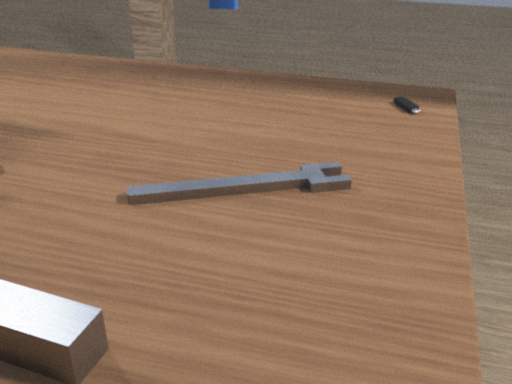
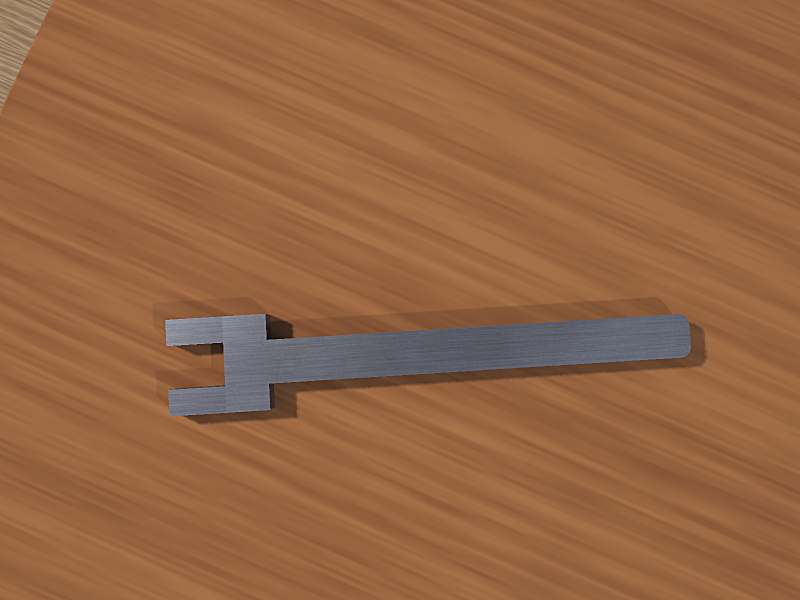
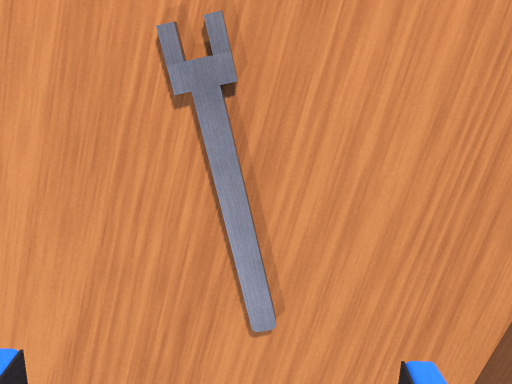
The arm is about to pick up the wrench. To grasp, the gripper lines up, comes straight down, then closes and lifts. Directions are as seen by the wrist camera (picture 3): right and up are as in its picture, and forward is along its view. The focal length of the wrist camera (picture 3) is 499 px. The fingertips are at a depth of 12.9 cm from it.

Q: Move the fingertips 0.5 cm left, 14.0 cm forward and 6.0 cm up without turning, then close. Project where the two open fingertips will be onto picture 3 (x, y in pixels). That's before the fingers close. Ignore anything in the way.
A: [136, 169] and [314, 174]

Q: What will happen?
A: It's held firmly, and lifts cleanly.
